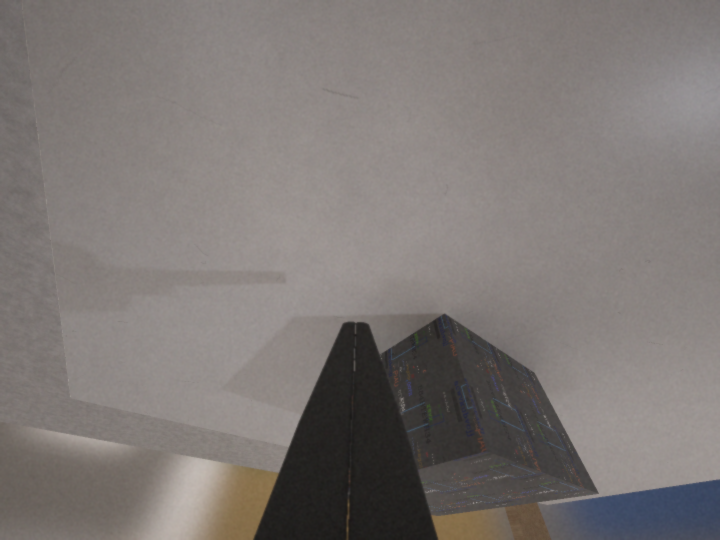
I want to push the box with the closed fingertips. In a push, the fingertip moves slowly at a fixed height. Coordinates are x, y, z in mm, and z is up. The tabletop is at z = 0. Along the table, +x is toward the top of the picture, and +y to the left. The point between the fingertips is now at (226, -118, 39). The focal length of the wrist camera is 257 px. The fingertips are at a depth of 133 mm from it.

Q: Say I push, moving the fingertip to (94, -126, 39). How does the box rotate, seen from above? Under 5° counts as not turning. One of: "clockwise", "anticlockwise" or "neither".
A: anticlockwise

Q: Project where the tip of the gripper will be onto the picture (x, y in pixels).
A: (366, 425)

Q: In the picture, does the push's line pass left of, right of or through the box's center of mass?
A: Left of it
